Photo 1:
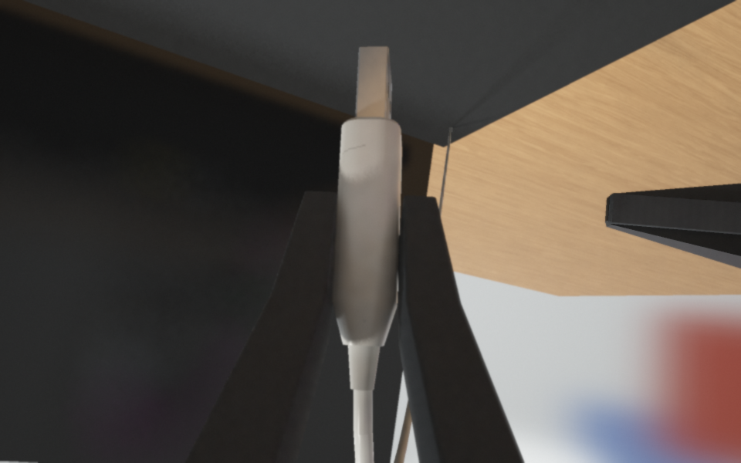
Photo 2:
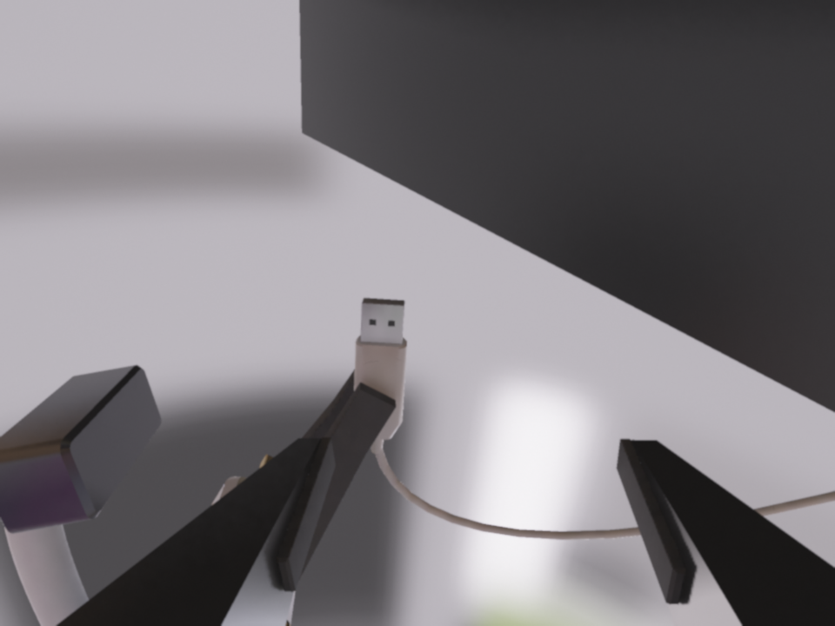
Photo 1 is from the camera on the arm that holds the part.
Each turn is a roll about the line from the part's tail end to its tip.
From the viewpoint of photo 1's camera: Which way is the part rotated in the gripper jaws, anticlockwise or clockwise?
Anticlockwise
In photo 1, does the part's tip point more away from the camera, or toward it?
Away
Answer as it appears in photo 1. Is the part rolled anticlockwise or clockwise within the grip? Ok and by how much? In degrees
Anticlockwise, 6°
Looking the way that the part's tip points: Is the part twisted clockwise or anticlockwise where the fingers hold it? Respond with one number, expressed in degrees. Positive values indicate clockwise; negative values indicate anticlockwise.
-6
